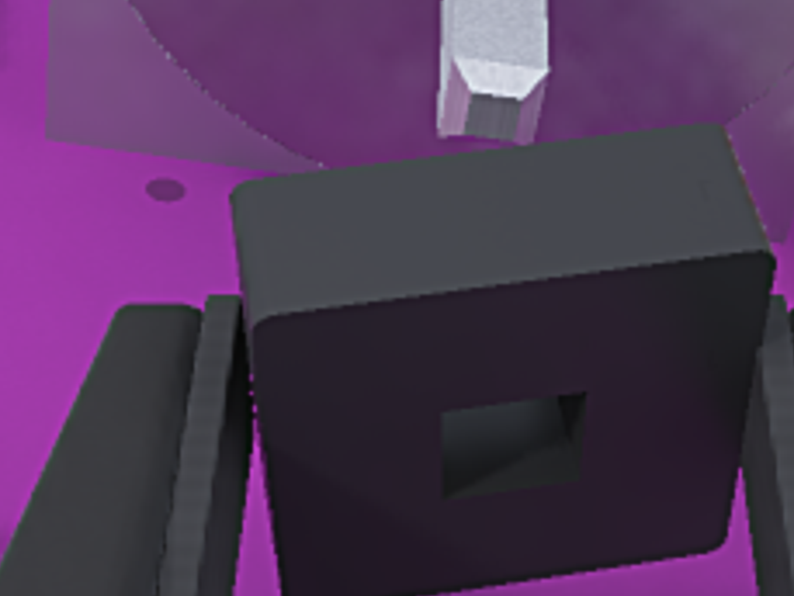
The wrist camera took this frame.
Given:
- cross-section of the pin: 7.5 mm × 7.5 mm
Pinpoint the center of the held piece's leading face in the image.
(479, 316)
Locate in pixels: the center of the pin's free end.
(492, 116)
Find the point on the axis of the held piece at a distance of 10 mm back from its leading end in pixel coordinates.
(506, 424)
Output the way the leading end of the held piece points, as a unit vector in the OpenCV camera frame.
[-0.19, -0.77, 0.61]
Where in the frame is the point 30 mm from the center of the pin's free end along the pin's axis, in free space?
(492, 366)
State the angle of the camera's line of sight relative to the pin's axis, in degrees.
33
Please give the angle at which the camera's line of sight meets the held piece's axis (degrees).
50
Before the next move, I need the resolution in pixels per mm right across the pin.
12.9
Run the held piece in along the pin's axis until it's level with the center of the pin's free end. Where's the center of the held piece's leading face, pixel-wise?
(481, 156)
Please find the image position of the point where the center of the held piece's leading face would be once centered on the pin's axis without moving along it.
(492, 274)
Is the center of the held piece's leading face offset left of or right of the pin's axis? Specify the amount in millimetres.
1 mm left
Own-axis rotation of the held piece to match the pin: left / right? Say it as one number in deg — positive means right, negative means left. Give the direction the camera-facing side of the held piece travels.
10
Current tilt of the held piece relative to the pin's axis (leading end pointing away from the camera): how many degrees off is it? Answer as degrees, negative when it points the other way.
-10
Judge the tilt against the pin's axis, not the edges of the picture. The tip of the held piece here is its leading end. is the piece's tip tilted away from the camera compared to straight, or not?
no
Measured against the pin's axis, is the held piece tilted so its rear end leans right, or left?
Right
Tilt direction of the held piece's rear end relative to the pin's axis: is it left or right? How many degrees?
11° right
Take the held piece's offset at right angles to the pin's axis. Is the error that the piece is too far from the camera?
Yes
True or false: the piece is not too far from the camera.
False
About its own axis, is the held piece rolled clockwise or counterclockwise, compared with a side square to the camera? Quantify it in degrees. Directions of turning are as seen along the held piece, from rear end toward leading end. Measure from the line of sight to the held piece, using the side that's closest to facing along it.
10° clockwise
